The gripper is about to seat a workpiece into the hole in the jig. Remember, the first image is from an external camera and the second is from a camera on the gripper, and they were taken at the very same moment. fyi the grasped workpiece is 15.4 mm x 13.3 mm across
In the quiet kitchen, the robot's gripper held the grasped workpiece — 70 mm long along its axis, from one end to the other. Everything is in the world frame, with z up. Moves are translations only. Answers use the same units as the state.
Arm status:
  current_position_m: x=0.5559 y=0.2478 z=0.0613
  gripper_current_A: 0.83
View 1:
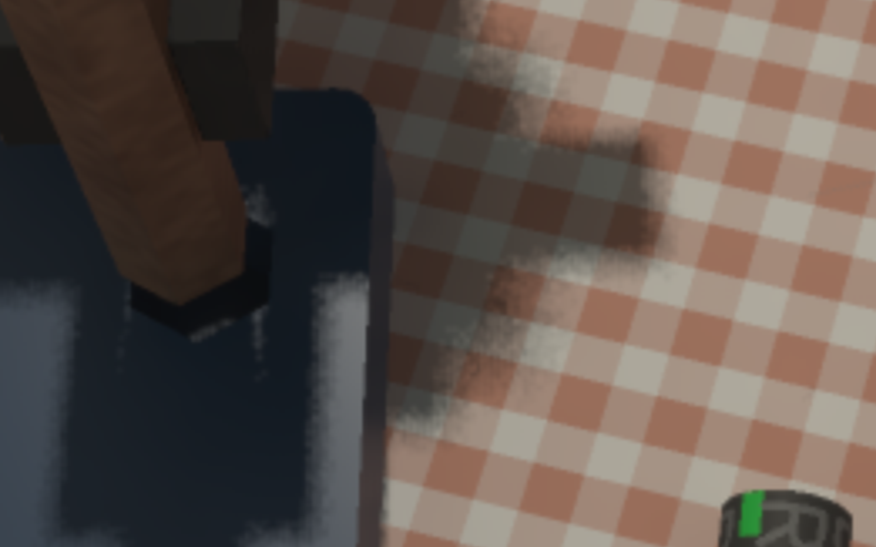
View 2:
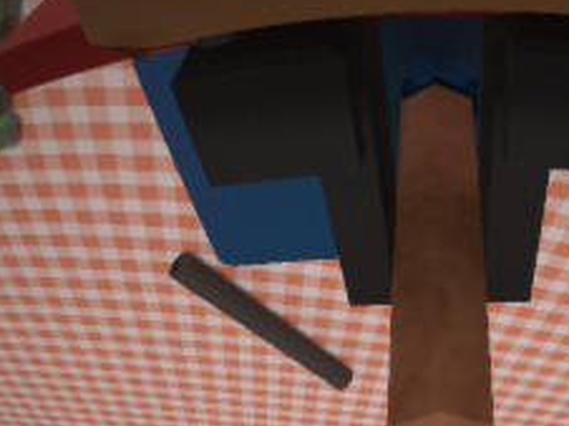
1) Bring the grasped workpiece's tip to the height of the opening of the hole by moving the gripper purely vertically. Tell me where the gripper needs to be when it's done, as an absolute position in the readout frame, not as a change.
x=0.5559 y=0.2478 z=0.0545

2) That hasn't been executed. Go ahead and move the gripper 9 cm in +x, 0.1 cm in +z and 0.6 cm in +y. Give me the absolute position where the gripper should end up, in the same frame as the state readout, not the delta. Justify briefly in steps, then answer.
Now at x=0.5559 y=0.2478 z=0.0613
Move by x=0.0900 y=0.0060 z=0.0010
x: 0.5559 + 0.0900 = 0.6459
y: 0.2478 + 0.0060 = 0.2538
z: 0.0613 + 0.0010 = 0.0623
So: x=0.6459 y=0.2538 z=0.0623

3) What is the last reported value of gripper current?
0.83 A
